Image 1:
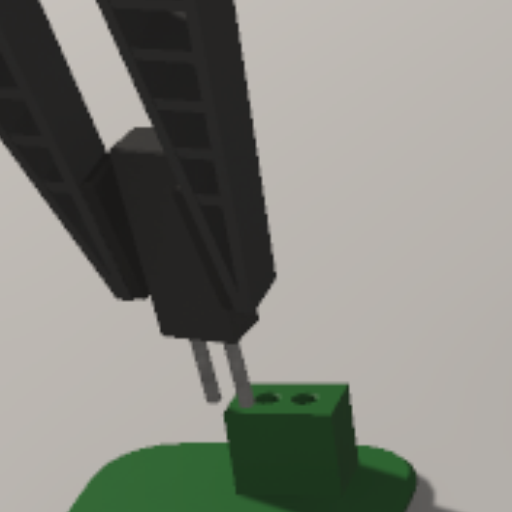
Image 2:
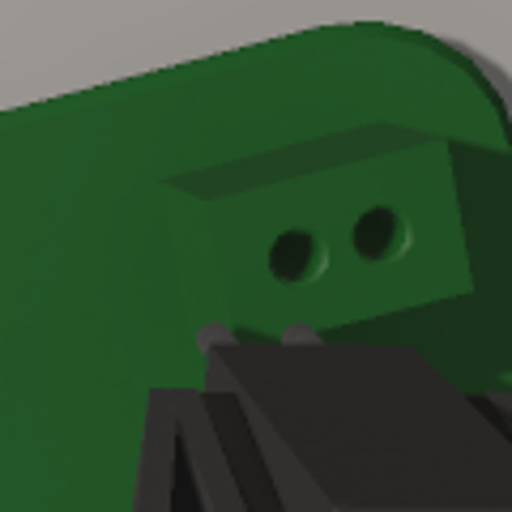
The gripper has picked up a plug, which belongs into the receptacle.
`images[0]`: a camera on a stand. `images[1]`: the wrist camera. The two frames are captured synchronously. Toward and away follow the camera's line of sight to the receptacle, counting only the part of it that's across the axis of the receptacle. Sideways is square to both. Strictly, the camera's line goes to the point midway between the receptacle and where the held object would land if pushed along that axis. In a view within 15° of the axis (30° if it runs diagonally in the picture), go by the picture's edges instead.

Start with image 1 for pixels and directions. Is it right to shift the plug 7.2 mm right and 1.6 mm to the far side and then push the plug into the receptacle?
No. Swing the plug's rear end 5° right and 5° to the far side, pivoting on its leading end. Roll it 15° counterclockwise, as seen from its rear end. Then make that move, and guide it straight in.
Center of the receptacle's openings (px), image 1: (286, 398)
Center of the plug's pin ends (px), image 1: (230, 402)
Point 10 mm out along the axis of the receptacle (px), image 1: (275, 328)
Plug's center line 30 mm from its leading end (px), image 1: (174, 195)
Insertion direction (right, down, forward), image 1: [0.06, 0.84, 0.54]
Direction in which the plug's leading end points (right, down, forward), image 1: [0.13, 0.77, 0.62]
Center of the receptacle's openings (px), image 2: (340, 246)
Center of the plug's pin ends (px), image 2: (255, 338)
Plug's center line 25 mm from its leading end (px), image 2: (372, 479)
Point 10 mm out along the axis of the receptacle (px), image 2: (394, 269)
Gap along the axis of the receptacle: 1.3 mm
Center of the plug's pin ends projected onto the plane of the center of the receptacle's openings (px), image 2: (249, 335)
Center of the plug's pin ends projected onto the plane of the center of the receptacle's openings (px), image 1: (232, 410)
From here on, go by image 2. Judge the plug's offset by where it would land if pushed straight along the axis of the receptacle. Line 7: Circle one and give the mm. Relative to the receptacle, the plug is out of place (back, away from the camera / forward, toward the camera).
Forward, toward the camera, 2.1 mm
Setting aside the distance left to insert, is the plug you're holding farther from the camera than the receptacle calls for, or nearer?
Nearer
